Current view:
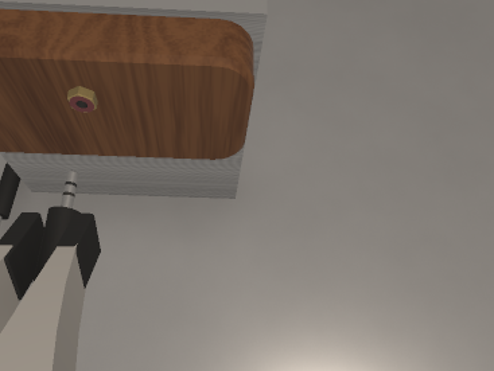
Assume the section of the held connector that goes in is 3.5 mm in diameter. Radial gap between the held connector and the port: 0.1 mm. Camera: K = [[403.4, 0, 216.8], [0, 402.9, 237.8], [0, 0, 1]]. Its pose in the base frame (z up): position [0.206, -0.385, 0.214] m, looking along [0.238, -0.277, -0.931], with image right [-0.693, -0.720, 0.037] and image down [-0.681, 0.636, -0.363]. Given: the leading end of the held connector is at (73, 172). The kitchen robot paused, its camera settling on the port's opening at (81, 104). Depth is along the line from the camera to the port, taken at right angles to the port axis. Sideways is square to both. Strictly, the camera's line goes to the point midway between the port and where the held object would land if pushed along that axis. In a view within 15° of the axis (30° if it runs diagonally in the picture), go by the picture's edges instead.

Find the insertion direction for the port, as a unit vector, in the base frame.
[0.71, -0.71, 0.00]

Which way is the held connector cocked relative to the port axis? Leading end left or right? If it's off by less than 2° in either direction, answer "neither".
neither

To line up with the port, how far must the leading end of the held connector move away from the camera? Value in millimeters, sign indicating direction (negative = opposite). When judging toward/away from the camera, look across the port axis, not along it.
-3.5

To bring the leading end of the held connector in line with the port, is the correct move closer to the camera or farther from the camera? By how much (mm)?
closer, 3.5 mm

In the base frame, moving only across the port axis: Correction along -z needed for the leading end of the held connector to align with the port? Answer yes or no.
no

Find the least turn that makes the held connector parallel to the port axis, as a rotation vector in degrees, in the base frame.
[1, 1, 2]

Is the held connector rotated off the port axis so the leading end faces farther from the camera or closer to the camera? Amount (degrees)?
closer, 2°

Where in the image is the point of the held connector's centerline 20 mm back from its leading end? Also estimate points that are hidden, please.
(61, 231)

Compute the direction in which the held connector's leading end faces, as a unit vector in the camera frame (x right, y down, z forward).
[0.05, -0.94, 0.33]

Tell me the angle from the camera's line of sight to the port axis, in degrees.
53°

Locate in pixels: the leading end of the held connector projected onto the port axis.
(71, 166)

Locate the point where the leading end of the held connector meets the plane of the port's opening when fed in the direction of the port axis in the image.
(83, 111)

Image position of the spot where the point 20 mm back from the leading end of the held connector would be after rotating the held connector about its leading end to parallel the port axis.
(63, 230)
